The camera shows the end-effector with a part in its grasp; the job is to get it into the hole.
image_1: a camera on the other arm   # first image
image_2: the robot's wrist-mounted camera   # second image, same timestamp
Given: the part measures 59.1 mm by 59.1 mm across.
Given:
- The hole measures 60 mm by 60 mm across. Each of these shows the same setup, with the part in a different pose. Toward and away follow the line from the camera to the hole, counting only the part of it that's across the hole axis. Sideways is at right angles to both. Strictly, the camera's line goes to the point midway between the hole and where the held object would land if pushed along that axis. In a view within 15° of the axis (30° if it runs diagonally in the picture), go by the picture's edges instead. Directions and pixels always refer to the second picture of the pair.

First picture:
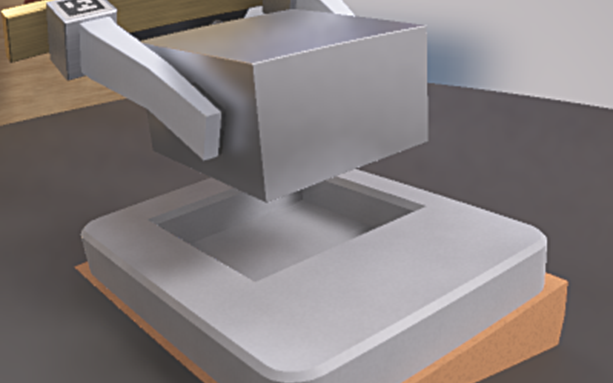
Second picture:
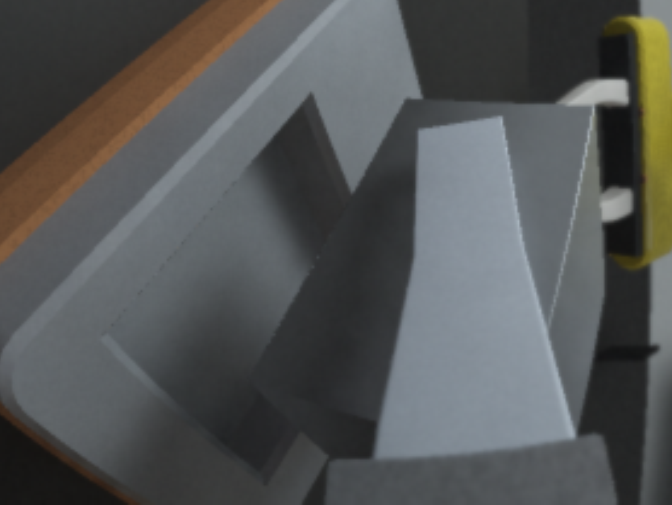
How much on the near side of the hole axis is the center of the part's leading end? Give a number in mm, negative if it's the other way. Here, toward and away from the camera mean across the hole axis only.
0.0

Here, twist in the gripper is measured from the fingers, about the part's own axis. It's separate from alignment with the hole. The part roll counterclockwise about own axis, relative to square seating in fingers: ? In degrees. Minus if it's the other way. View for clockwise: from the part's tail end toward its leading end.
+2

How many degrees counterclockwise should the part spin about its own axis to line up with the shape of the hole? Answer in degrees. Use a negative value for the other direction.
-2

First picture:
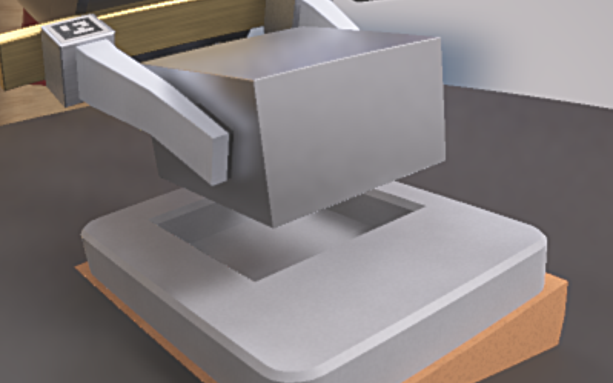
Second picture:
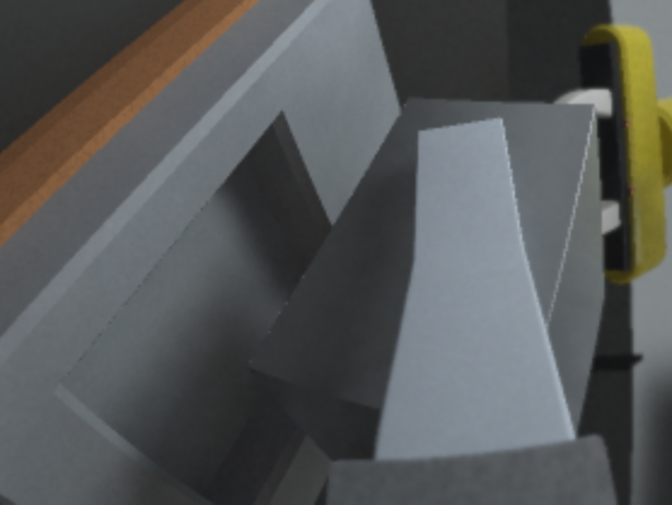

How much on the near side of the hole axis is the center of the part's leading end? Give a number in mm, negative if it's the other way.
-9.2

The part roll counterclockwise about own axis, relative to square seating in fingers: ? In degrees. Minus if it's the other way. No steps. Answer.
0

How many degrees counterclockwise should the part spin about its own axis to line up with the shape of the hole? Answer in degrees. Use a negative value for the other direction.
0

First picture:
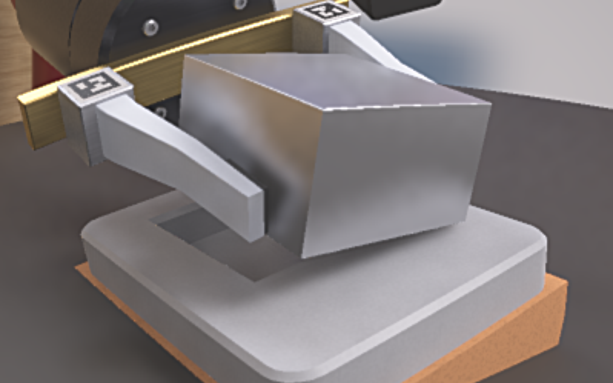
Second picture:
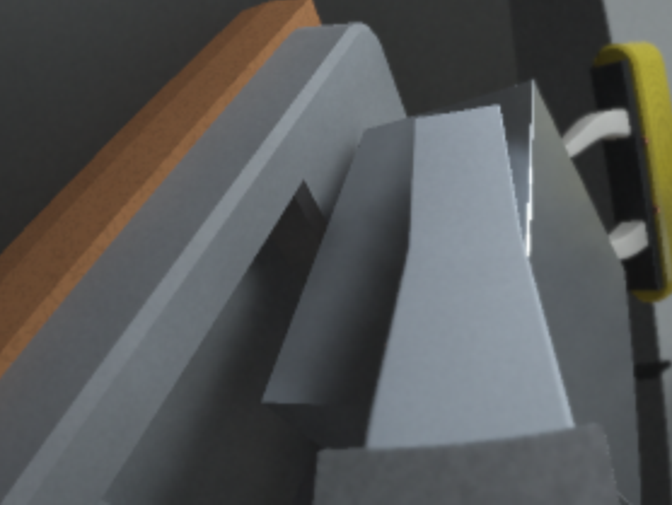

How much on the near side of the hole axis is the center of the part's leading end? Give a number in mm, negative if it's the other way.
-10.7

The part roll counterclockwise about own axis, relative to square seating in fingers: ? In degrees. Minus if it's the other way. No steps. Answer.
-1

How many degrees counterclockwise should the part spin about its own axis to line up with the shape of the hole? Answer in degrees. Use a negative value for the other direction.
0

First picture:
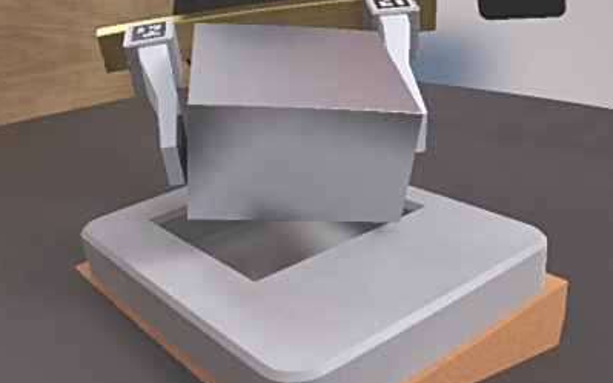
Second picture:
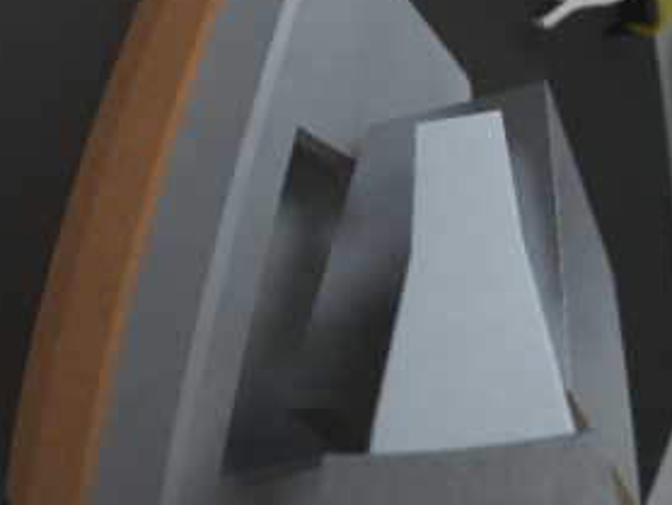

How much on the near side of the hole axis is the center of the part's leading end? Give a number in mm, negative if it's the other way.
+4.1

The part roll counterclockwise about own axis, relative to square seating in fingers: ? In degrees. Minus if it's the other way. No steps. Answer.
-1

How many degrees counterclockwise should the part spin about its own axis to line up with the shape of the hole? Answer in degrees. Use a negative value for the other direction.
+32

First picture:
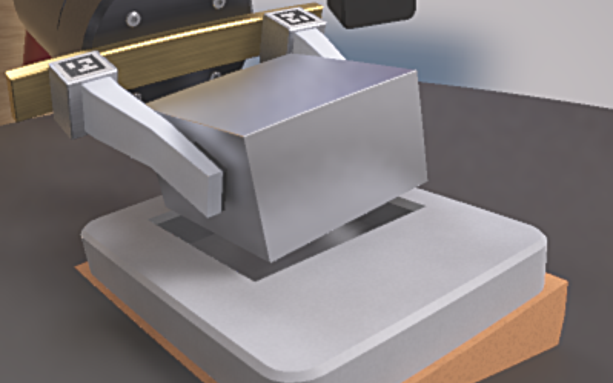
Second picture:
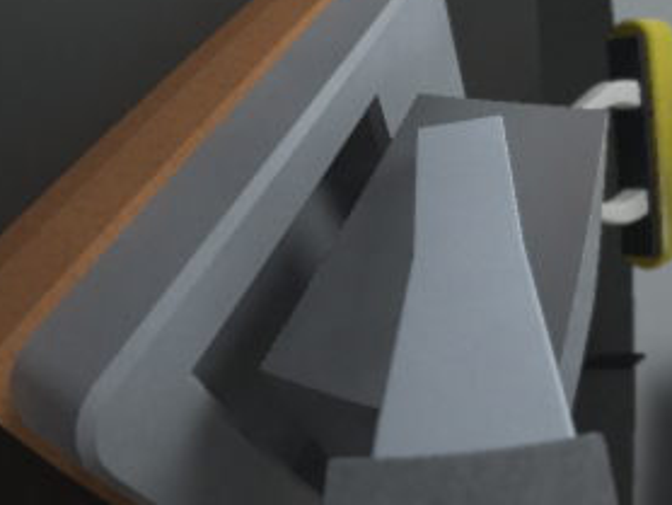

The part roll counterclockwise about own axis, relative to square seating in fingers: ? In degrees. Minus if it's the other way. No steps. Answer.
0

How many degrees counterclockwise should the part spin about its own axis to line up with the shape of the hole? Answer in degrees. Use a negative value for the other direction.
0

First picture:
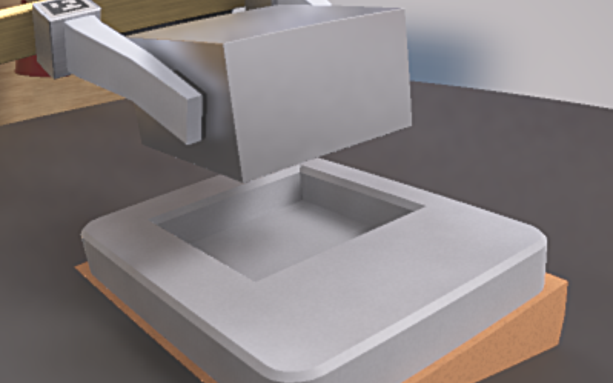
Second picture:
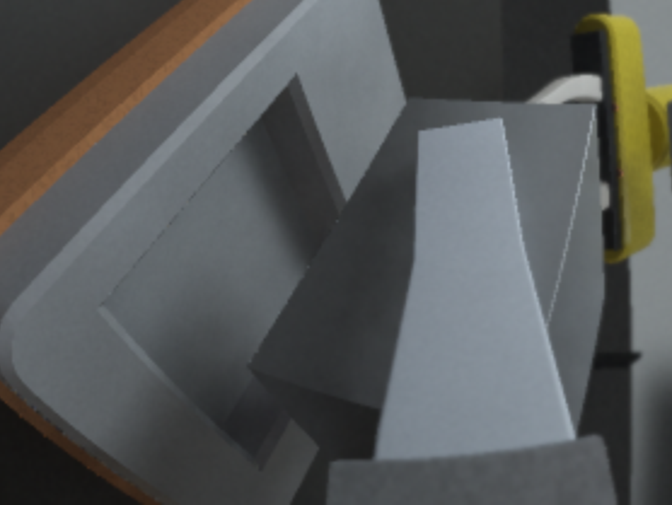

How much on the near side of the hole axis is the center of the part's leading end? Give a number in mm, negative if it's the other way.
0.0

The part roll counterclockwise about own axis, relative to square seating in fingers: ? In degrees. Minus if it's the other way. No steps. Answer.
0

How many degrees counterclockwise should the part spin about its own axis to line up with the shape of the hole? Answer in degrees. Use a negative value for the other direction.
0
